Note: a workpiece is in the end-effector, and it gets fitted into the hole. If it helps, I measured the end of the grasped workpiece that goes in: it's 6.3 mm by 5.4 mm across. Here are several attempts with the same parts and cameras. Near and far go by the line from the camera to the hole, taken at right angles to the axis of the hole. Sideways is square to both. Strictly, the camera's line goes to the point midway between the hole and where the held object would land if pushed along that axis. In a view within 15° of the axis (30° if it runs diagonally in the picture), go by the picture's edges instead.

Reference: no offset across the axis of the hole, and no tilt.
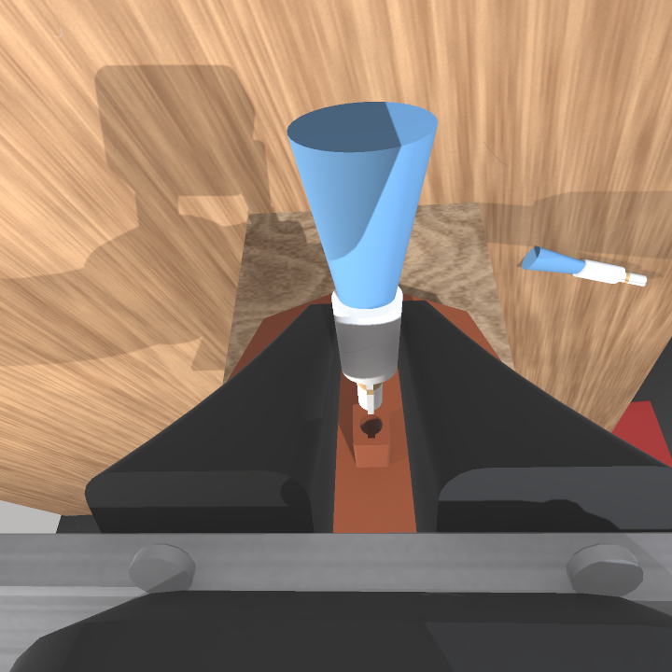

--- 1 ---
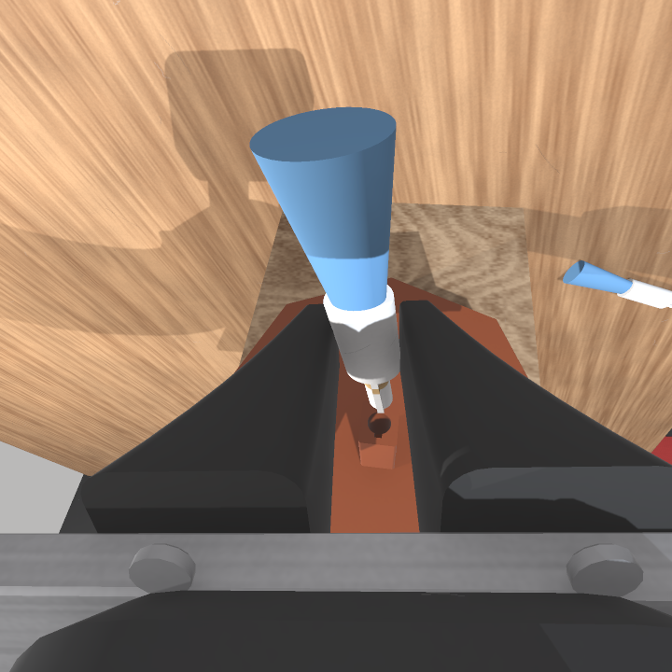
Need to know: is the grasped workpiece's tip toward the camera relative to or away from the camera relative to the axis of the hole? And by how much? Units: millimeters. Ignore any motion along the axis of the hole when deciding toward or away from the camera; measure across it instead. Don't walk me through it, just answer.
1.5 mm away
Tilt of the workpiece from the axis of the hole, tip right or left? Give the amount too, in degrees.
5 degrees right
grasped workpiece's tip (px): (380, 398)
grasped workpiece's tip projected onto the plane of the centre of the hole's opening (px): (380, 417)

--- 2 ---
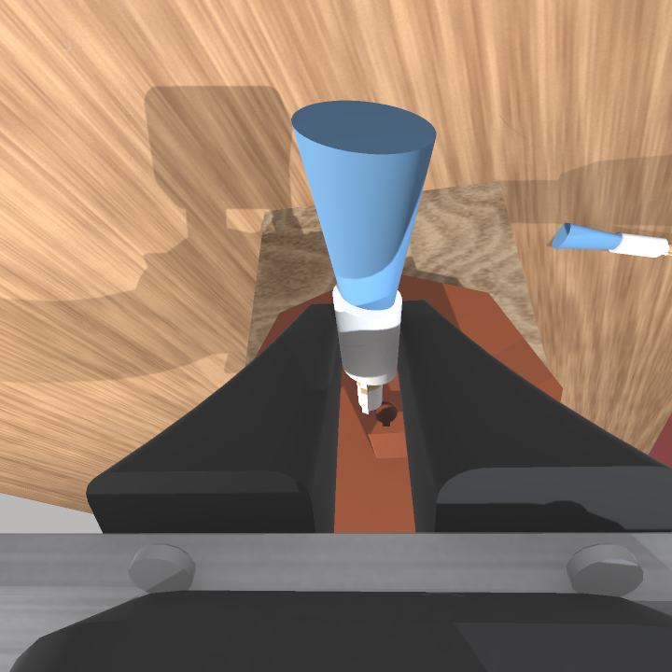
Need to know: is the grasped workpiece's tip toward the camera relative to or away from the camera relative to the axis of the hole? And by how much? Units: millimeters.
0.5 mm toward
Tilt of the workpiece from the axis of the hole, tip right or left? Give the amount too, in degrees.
6 degrees left
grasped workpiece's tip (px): (370, 399)
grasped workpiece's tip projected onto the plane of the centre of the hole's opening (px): (375, 416)

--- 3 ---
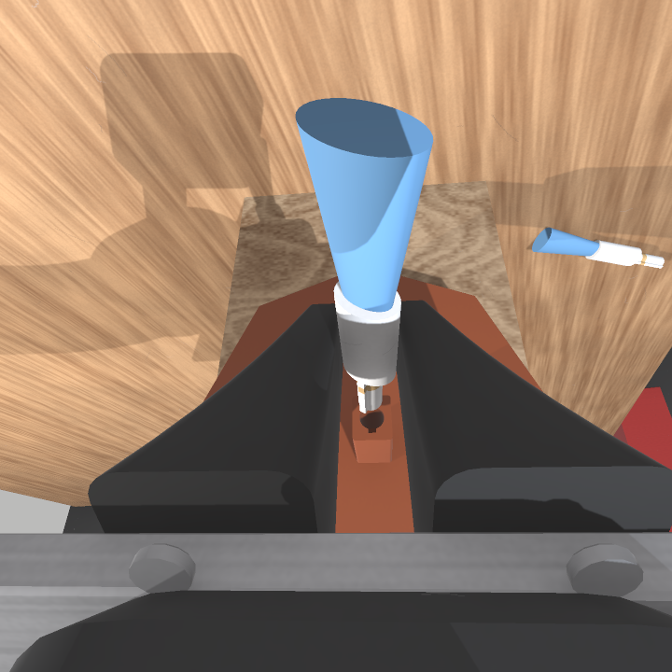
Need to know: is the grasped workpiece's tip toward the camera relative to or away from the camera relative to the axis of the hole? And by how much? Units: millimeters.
1.9 mm away
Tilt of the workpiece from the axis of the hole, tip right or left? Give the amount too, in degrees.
1 degree left
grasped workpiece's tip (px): (370, 399)
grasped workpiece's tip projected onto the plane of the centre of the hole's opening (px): (371, 410)

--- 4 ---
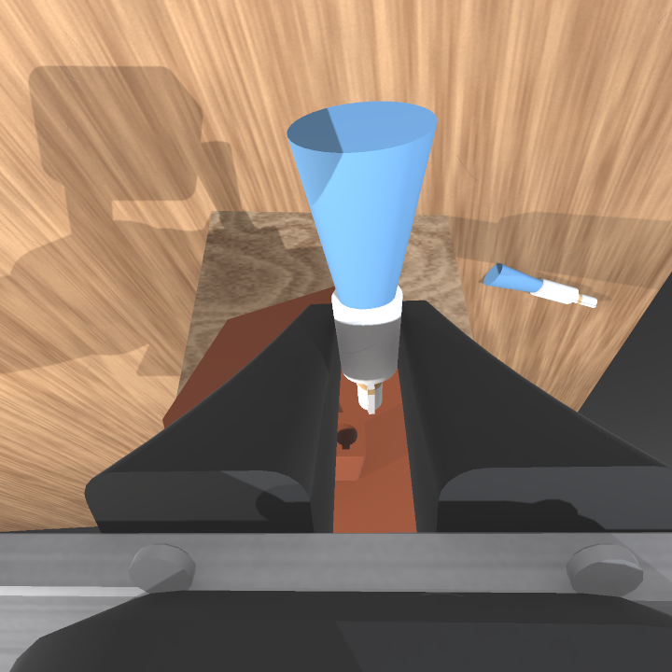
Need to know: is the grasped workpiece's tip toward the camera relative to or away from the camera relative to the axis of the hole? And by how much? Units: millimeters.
5.3 mm away
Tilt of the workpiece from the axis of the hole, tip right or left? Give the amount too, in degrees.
6 degrees right
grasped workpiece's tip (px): (370, 399)
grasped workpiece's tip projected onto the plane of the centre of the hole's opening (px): (366, 417)

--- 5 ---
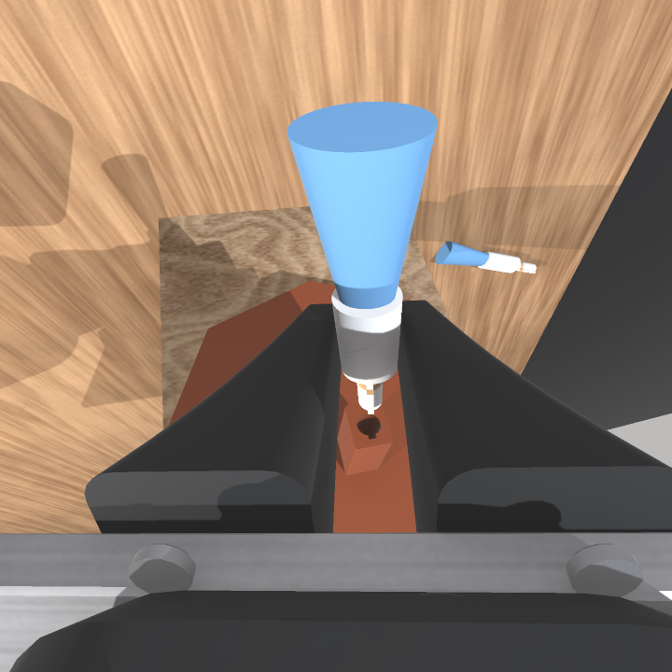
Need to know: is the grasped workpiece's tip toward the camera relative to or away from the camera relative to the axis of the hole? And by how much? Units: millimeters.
2.5 mm away
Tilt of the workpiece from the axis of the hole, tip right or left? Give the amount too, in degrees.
8 degrees right
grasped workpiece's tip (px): (370, 399)
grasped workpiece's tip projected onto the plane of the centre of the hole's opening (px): (365, 412)
